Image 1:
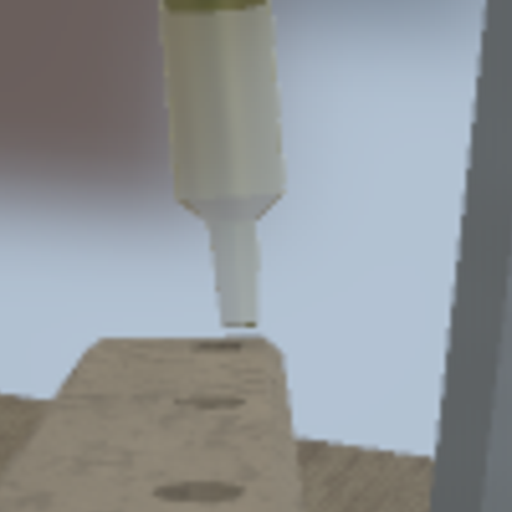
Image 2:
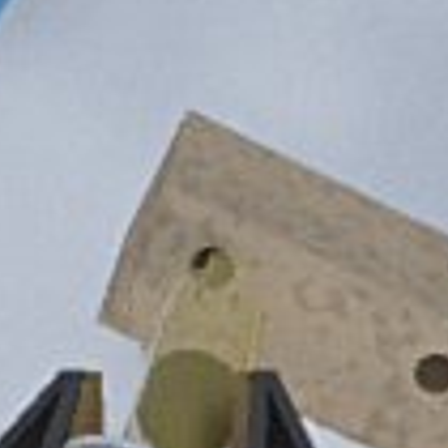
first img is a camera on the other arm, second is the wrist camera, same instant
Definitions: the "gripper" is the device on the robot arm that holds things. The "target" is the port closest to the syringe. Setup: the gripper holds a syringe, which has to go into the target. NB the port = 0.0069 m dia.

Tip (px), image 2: (225, 263)
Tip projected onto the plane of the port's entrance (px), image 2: (226, 256)
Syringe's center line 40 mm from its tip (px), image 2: (189, 402)
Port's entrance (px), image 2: (211, 268)

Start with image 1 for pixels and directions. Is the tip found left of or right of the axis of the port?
Right

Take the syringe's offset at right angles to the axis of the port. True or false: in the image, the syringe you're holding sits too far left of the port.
False
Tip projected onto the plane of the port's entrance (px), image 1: (240, 348)
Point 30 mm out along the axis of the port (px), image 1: (214, 94)
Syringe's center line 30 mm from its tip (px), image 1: (220, 71)
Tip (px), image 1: (240, 326)
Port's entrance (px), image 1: (218, 347)

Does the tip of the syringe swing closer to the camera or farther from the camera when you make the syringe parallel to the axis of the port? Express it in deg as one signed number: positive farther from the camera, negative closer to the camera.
2

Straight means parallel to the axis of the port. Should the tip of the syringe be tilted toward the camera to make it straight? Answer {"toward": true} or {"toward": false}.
{"toward": false}
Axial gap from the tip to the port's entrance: 2.6 mm

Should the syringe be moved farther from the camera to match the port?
Yes
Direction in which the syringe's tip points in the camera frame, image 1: [0.07, 0.99, 0.09]
